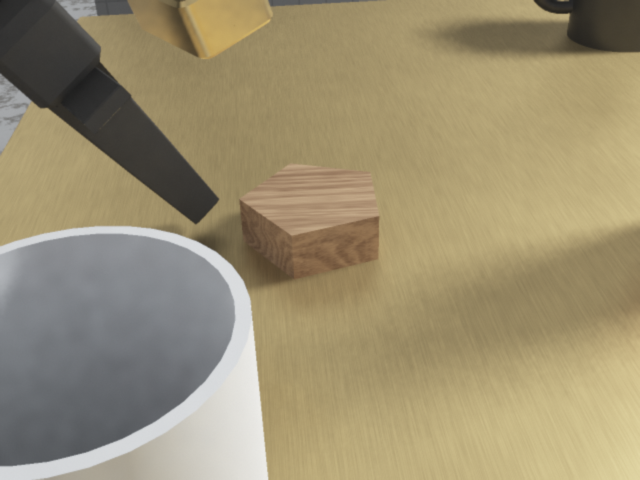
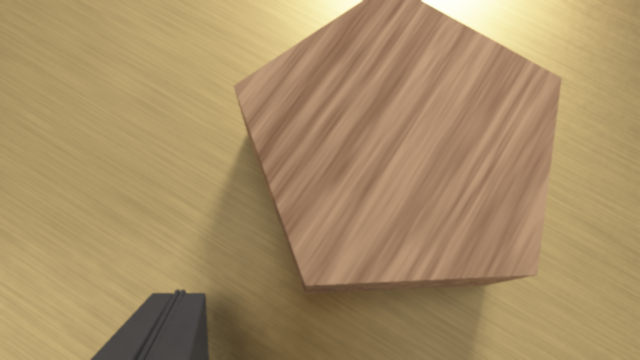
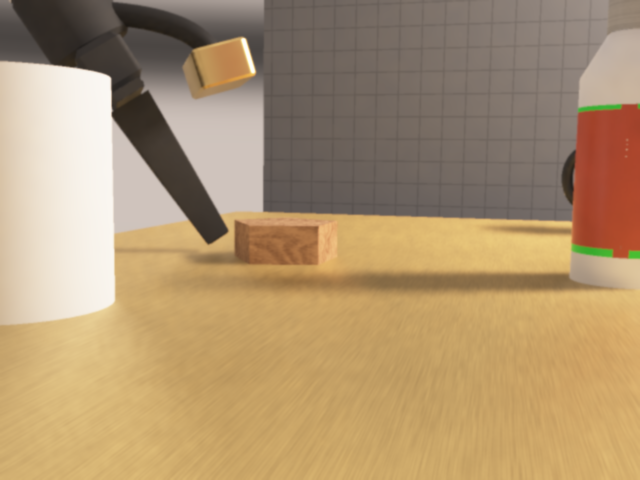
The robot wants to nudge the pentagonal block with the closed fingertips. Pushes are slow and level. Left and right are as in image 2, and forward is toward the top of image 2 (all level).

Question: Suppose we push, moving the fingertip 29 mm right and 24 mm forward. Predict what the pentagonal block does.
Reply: It slides along with almost no turn.
